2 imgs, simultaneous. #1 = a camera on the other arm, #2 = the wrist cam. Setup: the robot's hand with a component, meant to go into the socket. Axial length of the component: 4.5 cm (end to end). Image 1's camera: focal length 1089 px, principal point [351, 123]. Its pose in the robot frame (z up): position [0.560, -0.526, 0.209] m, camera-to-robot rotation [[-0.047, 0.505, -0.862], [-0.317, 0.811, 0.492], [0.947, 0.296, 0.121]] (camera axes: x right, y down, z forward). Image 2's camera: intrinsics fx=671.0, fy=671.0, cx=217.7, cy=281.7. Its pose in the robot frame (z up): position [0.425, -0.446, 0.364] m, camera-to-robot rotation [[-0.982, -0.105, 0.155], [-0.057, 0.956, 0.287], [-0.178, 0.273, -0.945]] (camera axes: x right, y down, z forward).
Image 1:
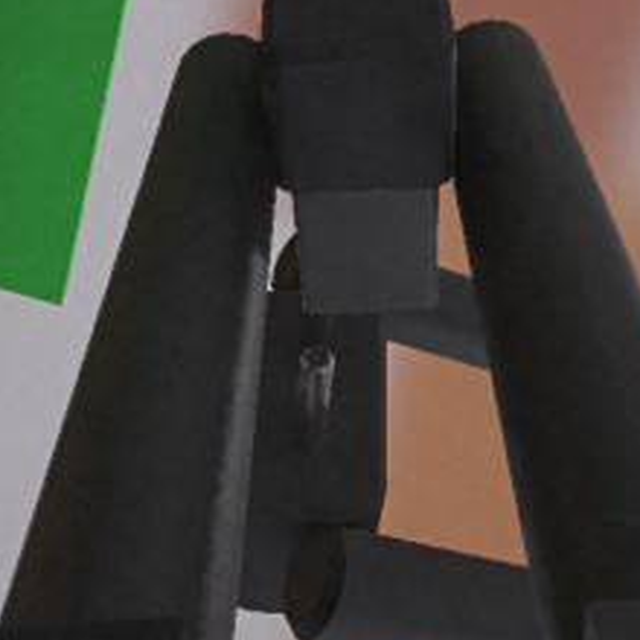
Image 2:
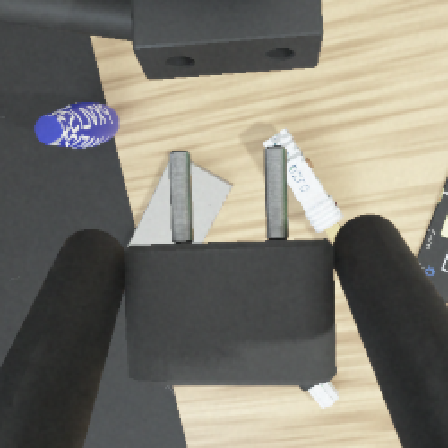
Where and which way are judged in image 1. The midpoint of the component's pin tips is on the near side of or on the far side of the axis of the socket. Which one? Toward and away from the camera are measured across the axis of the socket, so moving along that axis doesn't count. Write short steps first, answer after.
Image 1: tip at [321, 303], socket at [365, 209]
Image 2: tip at [226, 149], socket at [229, 58]
Let g be the gap along the axis, d the offset away from image 1's camera, and s the offset to the right in image 1
s ≈ -6.7 mm
In image 1 it looks 12.3 mm out along the axis: 0.72 g - 0.69 d - 0.02 s = 12.3
In image 2 it looks -1.3 mm across the axis (right is positive): 1.0 d - 0.01 s = -1.3
Solving: g = 15.6 mm, d = -1.4 mm
Answer: Near side

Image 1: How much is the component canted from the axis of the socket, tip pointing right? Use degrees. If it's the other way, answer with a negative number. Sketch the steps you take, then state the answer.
Tip at [321, 303]
30 mm back along its center line: [304, 438]
If it were straight, that would be at [333, 434]
The difference has a component of 29.2 px left
At about 6.59 px/mm, that's 29.2 / 6.59 = 4.4 mm
Its rear end leans asin(4.4 / 30) = 8° that way, so its tip points right
Answer: 8

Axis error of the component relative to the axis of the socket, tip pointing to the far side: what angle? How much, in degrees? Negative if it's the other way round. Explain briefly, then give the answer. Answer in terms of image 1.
Tip at [321, 303]
30 mm back along its center line: [304, 438]
If it were straight, that would be at [333, 434]
The difference has a component of 3.4 px to the near side
At about 5.63 px/mm, that's 3.4 / 5.63 = 0.6 mm
Its rear end leans asin(0.6 / 30) = 1° that way, so its tip points to the far side
Answer: 1

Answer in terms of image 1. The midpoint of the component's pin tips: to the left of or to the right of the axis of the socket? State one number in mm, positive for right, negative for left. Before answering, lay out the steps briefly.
Tip at [321, 303], socket at [365, 209]
Gap along the axis ≈ 15.5 mm
Pushed straight in, it lands at [313, 221]
Its miss has a component of 53.0 px left
Scale that way ≈ 7.92 px/mm
Offset = 53.0 / 7.92 = 6.7 mm
Answer: -6.7

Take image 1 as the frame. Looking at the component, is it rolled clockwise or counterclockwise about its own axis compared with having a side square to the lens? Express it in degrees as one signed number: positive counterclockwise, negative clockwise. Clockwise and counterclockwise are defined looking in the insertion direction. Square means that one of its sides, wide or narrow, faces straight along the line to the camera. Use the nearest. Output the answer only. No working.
-3

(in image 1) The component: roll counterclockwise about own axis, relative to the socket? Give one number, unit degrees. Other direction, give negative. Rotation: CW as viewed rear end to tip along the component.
3

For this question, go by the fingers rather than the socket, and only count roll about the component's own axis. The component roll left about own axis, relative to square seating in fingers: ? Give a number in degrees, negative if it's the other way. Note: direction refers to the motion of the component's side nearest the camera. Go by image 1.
6
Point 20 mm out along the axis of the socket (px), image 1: [370, 313]
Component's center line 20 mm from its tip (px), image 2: [229, 250]
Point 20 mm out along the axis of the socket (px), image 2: [234, 162]
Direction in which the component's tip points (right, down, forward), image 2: [-0.03, -1.00, -0.06]
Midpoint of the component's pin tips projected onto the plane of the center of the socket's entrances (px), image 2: [223, 73]

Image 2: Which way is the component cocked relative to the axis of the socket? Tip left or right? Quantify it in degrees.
Right, 1°

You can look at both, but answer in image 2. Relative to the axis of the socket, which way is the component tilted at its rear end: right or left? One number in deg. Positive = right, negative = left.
-1
